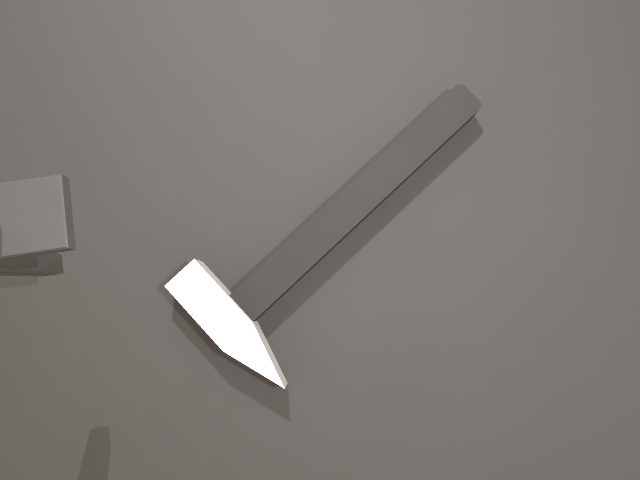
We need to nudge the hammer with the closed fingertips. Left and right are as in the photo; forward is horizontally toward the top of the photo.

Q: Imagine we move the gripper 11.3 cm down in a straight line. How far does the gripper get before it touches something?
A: About 10.8 cm
